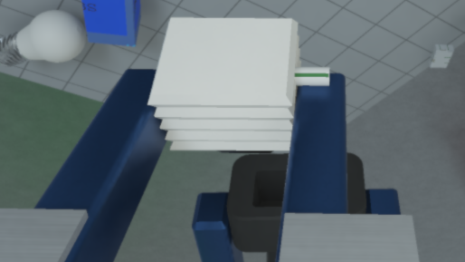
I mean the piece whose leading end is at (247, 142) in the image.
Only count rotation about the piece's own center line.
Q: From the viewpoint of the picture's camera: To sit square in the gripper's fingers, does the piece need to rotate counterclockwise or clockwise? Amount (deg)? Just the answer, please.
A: 0°
